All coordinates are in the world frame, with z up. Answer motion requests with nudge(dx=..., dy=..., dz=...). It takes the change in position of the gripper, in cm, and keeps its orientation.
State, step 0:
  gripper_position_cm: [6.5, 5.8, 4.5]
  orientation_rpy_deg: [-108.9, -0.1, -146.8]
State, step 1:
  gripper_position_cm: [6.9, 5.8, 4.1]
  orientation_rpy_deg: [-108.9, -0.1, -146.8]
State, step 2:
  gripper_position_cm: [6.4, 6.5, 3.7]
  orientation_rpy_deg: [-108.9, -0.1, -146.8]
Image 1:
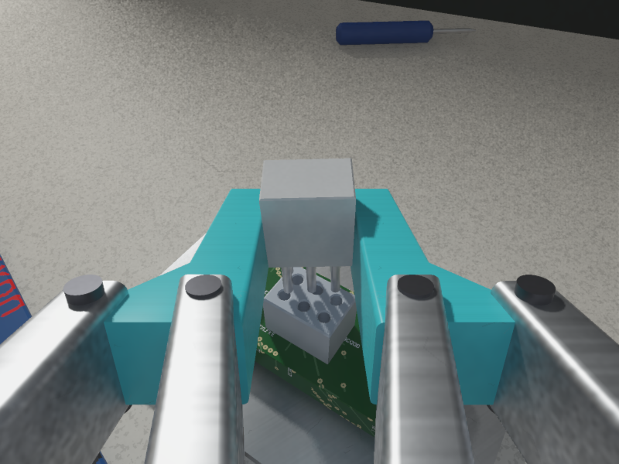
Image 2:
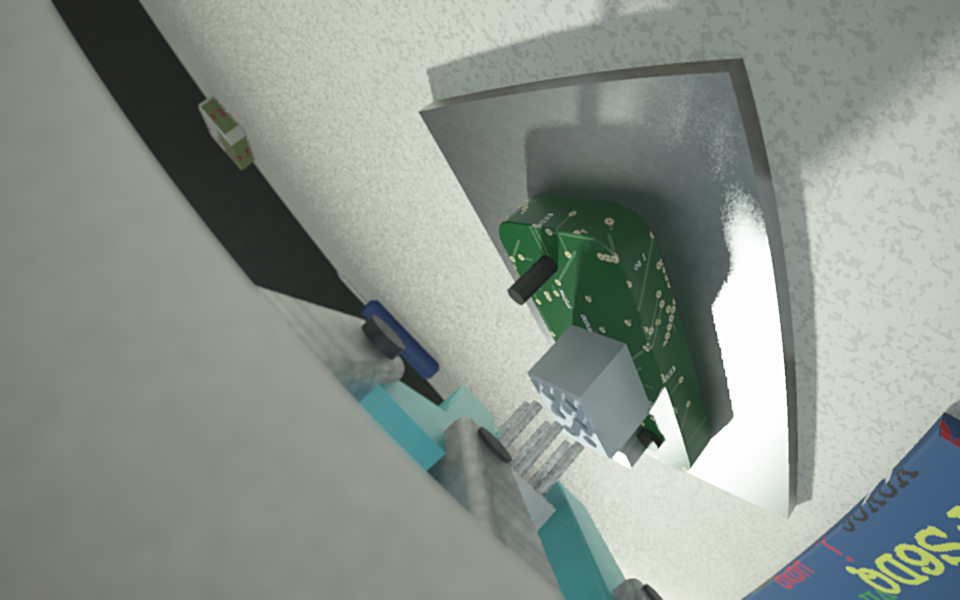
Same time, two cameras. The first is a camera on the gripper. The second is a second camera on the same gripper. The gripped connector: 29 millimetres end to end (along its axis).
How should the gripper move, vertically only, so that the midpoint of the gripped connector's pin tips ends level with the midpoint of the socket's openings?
nudge(dx=0.0, dy=0.0, dz=-0.2)
